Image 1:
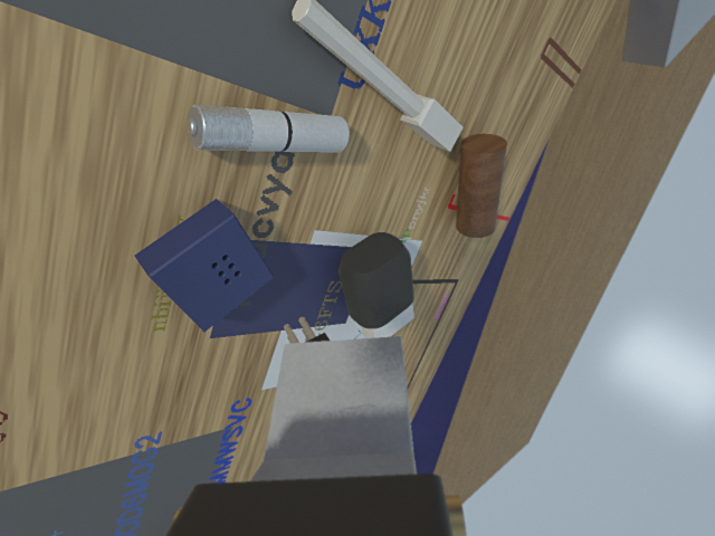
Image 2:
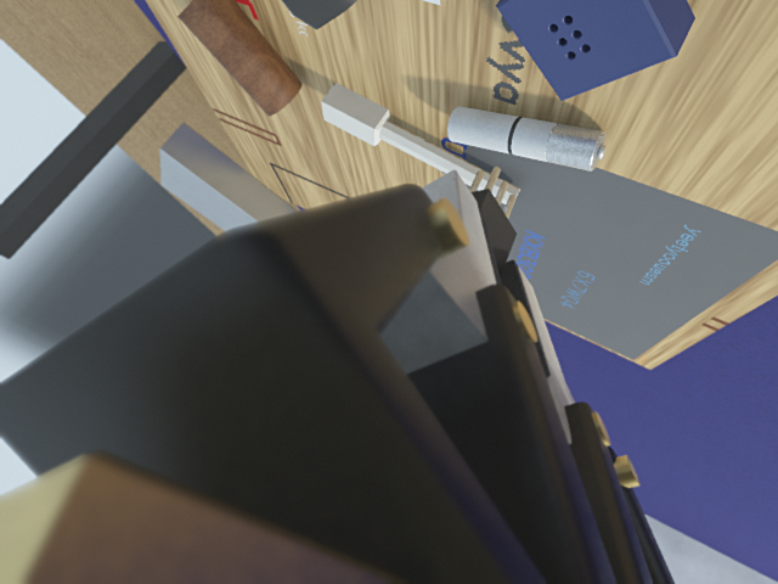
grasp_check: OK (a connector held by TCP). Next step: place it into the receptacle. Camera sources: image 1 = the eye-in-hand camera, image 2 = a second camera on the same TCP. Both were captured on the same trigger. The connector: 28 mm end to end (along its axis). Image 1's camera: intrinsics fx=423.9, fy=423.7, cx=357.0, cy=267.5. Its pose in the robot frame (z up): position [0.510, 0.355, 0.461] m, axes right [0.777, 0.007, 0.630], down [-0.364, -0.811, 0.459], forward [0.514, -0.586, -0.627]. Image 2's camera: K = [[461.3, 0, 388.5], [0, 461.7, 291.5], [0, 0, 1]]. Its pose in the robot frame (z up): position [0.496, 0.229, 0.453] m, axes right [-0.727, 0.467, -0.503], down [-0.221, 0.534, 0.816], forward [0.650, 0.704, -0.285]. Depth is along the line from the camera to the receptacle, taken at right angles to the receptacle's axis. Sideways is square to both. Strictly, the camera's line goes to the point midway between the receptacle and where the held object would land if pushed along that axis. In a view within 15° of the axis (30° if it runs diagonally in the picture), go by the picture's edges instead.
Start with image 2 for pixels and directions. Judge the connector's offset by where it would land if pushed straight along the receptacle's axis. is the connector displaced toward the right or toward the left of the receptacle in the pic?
toward the right

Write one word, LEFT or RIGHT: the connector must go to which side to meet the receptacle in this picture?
LEFT

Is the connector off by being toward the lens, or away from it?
Away from the lens, 3 mm.

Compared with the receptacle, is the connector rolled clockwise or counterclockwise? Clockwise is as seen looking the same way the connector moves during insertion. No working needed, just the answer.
clockwise

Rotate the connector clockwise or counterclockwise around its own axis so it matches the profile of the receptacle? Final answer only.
counterclockwise

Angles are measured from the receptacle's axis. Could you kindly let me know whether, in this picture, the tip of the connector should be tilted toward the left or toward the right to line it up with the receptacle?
The tip should be tilted toward the right.

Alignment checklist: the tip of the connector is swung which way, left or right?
left

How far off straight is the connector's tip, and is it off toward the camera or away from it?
9°, away from the camera

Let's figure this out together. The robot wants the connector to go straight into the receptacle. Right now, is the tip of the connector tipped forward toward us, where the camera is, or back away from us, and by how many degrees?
Back away from us, 9 degrees.
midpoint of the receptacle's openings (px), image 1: (226, 270)
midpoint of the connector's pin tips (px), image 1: (297, 332)
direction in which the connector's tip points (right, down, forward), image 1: [-0.49, -0.57, 0.66]
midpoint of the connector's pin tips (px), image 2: (496, 185)
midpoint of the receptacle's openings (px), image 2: (569, 38)
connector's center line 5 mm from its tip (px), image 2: (488, 204)
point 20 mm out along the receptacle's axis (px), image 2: (528, 106)
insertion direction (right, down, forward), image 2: [0.50, -0.82, 0.29]
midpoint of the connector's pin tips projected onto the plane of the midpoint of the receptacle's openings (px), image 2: (572, 55)
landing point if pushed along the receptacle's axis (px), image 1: (224, 258)
